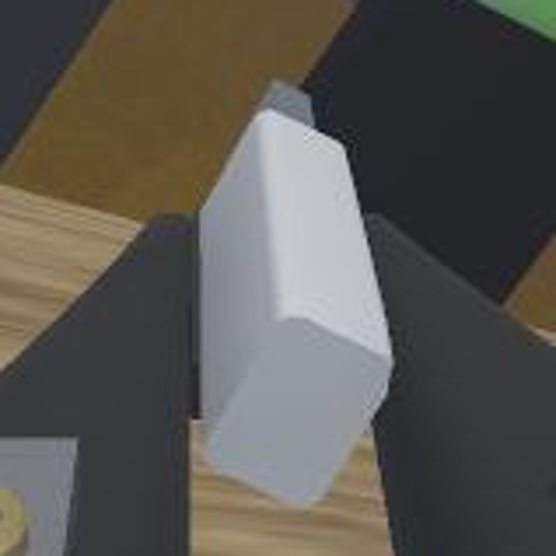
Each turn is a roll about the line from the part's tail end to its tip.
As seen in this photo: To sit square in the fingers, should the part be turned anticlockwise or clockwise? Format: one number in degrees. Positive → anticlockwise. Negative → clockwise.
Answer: 28
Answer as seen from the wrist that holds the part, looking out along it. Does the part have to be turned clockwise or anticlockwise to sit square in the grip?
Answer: Anticlockwise
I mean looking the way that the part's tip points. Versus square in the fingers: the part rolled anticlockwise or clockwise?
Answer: Clockwise
